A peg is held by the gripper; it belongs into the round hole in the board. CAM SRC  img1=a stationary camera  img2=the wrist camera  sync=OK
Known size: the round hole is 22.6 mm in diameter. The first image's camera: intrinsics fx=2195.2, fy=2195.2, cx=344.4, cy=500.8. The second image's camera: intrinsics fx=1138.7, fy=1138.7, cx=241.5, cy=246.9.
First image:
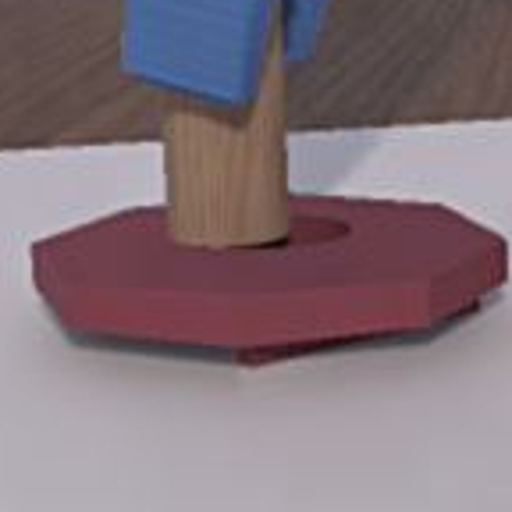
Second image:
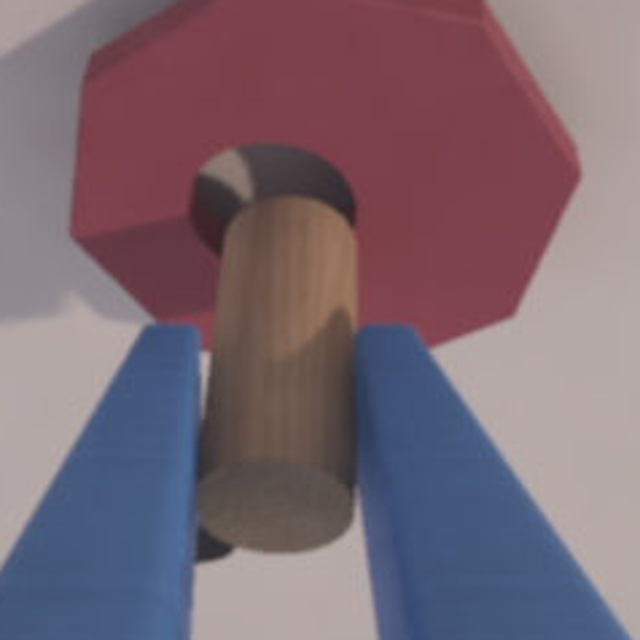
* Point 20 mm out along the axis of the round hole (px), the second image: (260, 319)
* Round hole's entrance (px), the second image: (271, 211)
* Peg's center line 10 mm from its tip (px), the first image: (225, 163)

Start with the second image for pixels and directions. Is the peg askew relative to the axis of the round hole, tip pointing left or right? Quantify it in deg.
1 degree left
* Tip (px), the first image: (229, 232)
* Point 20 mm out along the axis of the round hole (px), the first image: (268, 93)
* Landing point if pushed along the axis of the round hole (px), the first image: (229, 233)
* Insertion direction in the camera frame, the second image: [0.09, -0.67, 0.73]

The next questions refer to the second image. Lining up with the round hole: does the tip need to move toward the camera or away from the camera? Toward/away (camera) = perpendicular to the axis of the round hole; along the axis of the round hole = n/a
Toward

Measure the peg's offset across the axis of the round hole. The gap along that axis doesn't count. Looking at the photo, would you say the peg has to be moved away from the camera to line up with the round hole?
No
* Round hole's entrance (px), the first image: (274, 231)
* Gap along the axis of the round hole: 0.3 mm
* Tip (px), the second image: (289, 246)

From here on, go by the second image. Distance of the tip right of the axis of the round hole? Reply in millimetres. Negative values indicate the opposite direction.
2.9

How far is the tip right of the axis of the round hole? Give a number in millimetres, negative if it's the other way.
2.9
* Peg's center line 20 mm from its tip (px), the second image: (283, 356)
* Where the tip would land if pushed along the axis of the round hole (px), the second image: (290, 245)

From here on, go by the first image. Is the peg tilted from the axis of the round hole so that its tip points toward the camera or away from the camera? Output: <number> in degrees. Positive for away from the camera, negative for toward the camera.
1
